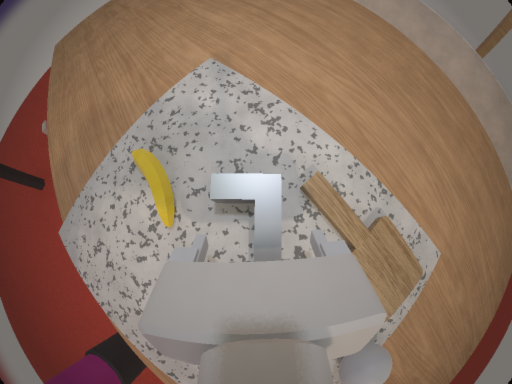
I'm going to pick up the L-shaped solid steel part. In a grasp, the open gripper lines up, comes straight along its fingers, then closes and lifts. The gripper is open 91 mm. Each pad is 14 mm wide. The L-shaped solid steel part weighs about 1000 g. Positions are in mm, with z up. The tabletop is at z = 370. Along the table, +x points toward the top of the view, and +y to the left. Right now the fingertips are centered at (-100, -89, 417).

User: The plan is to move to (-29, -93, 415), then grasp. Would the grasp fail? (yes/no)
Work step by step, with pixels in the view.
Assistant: Open fingertips: (214, 164) and (310, 161)
Their height above the table: 45 mm
Way in: clear.
Between the pads: nothing. They close 19 mm to the side of it.
Answer: yes

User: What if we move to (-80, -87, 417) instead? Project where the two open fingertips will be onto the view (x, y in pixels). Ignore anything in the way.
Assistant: (205, 218) and (307, 214)

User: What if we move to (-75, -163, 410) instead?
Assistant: (290, 213) and (374, 207)
